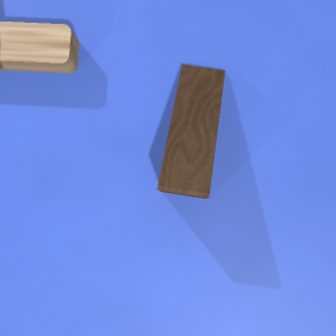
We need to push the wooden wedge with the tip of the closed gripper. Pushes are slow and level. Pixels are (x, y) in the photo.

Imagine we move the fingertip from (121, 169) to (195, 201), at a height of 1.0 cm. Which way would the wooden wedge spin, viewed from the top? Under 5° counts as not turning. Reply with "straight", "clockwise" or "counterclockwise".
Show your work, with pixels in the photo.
In the photo, it goes mostly right.
The center of mass is at (191, 146).
The push's line passes below the center of mass.
Pushing right, below the center of mass, turns it counterclockwise.
Answer: counterclockwise
